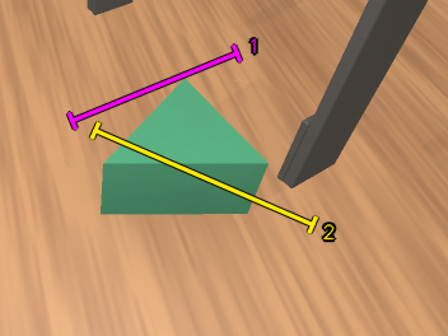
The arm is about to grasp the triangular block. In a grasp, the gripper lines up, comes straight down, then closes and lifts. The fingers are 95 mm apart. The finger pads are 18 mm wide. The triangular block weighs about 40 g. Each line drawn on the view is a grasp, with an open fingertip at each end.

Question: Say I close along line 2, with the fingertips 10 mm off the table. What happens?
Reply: It's held firmly, and lifts cleanly.
